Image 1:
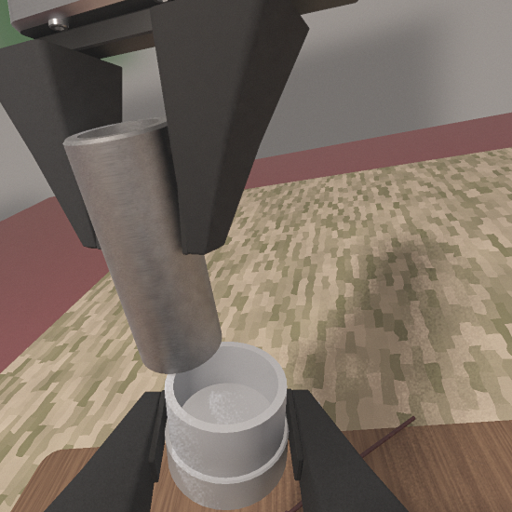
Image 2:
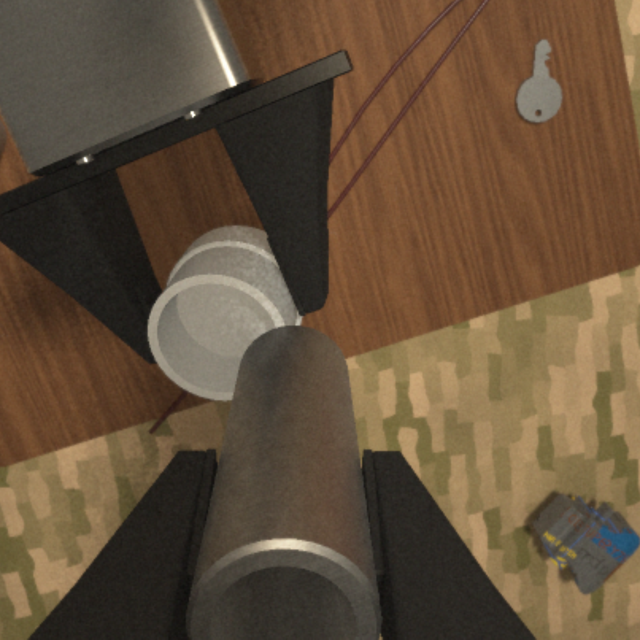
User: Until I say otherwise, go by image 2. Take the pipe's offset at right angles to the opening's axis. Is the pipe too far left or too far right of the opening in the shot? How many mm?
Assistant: Right, 22.8 mm

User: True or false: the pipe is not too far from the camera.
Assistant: False

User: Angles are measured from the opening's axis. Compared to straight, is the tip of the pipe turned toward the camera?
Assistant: No

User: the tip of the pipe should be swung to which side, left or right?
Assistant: right

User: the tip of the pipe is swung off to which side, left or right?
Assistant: left
